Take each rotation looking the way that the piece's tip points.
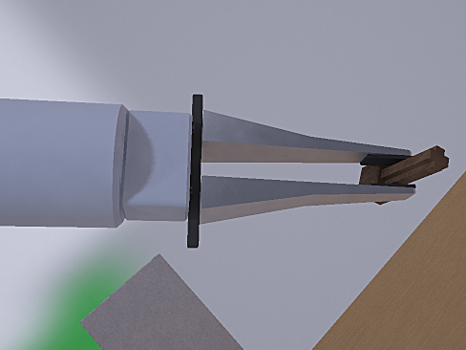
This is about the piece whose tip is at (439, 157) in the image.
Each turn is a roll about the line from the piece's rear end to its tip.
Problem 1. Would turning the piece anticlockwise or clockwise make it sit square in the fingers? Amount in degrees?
Clockwise, 17°
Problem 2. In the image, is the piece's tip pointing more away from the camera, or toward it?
Toward
